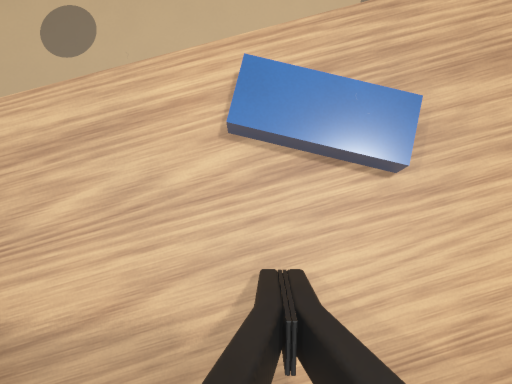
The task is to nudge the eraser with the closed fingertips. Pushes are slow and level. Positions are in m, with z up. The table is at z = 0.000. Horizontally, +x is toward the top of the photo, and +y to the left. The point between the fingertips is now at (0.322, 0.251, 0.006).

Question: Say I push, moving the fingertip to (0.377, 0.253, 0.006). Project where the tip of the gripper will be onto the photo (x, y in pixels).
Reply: (273, 114)

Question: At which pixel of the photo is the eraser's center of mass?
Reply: (322, 114)

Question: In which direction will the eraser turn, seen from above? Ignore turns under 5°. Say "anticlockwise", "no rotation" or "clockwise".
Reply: clockwise
